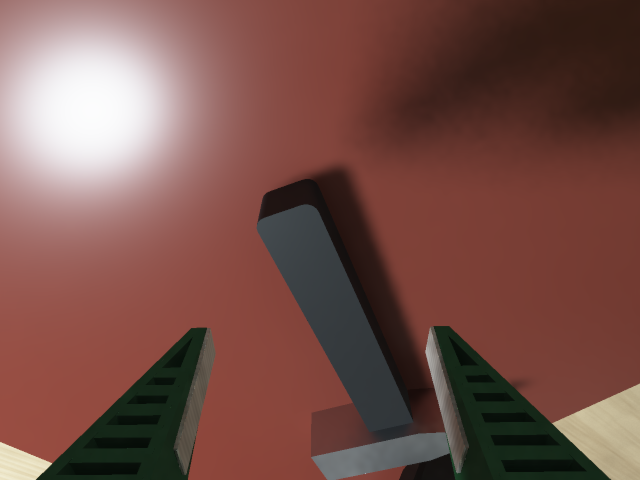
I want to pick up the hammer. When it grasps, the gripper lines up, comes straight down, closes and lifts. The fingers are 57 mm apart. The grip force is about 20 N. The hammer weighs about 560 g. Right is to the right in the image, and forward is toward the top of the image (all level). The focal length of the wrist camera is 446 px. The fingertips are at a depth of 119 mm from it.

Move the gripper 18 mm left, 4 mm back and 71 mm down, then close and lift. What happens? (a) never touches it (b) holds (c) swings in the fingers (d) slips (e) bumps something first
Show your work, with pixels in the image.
Open fingertips: (203, 215) and (345, 214)
Their height above the table: 10 mm
Way in: clear.
The fingers overlap it by 11 mm from their tips.
Width at the pads: 27 mm
Once gripped, the pads press on it about 10° from head-on.
Weight: about 560 g
Center of mass: (386, 423), 145 mm horizontally from the middle of where it's gripped
That's more twist than the pads can resist.
Answer: c

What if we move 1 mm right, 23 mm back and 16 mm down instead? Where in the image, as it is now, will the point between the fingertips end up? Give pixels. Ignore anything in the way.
(322, 352)

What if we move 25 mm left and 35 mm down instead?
(243, 261)

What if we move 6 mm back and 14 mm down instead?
(320, 317)

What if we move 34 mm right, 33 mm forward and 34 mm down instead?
(439, 170)

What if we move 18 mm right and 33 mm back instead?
(380, 414)

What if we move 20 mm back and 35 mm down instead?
(319, 306)

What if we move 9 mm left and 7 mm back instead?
(287, 359)
